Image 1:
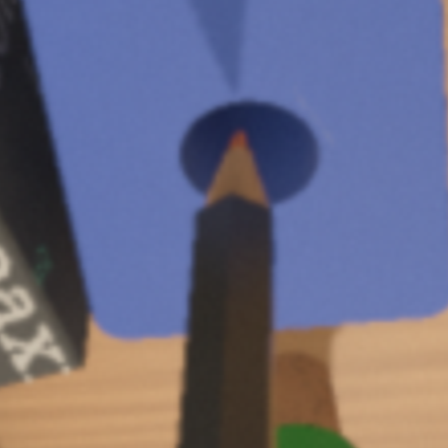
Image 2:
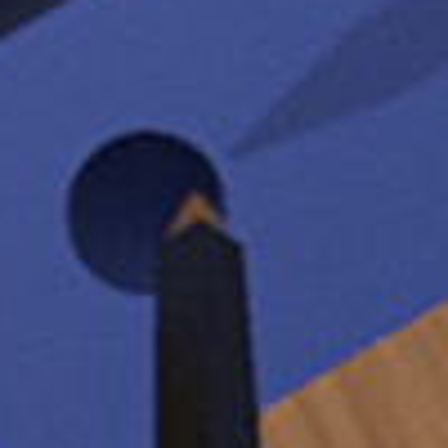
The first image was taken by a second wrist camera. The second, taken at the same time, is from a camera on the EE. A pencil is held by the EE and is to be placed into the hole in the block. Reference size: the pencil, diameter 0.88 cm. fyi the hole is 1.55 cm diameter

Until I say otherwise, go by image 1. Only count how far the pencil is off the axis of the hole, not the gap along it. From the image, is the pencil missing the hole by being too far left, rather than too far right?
Yes
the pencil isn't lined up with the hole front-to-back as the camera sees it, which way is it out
forward, toward the camera
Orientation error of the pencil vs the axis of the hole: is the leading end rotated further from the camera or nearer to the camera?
further
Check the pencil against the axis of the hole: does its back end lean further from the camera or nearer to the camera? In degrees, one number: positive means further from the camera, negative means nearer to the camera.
-2
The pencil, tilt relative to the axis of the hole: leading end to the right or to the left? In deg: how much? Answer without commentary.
right, 2°
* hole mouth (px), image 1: (249, 156)
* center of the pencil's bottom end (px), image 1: (239, 135)
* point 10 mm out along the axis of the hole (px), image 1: (250, 219)
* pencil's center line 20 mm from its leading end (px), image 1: (233, 266)
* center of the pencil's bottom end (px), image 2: (195, 195)
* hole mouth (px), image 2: (146, 212)
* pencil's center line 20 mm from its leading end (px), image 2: (200, 304)
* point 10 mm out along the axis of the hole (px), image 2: (143, 269)
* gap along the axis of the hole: 3.3 mm
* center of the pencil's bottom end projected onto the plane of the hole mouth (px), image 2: (195, 178)
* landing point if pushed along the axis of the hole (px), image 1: (239, 116)
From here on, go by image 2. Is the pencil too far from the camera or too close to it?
Too close to the camera, by 3.4 mm.
